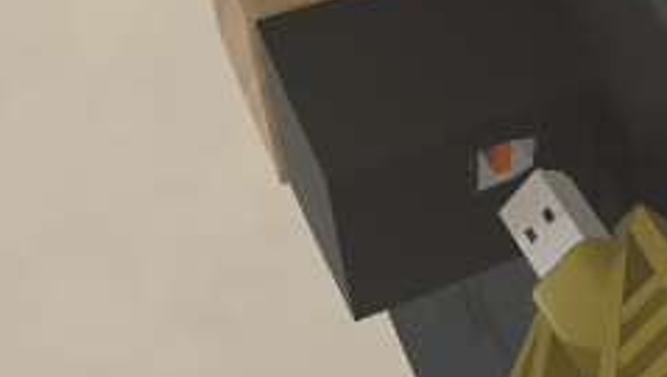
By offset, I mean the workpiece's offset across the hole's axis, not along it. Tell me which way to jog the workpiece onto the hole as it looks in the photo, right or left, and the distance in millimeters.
Left, 1.2 millimeters
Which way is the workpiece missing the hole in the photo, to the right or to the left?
It's missing it to the right.
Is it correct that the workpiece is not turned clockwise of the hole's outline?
No
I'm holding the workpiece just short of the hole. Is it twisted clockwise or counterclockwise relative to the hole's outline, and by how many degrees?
Clockwise, 39 degrees.
